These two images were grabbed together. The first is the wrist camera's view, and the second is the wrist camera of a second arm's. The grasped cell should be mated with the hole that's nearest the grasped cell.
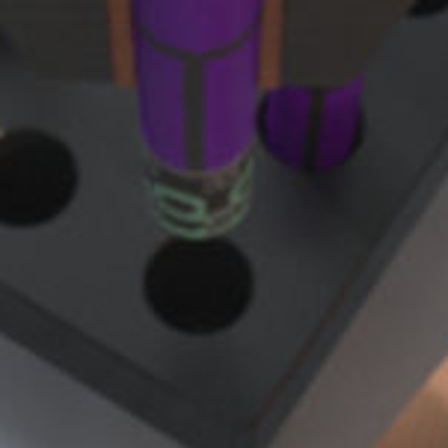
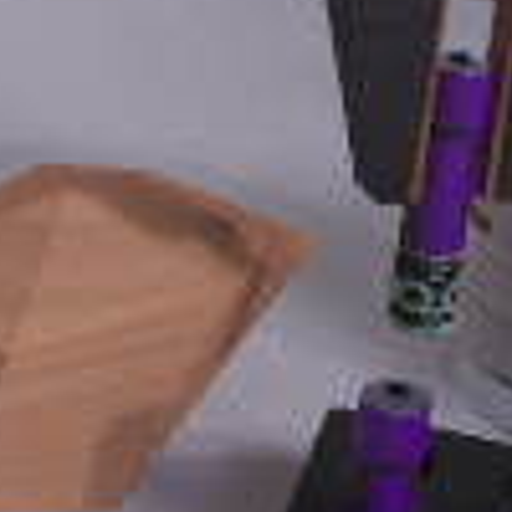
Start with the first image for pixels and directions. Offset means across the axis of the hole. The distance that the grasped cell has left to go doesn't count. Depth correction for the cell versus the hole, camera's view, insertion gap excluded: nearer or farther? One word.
farther
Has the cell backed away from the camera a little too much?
No
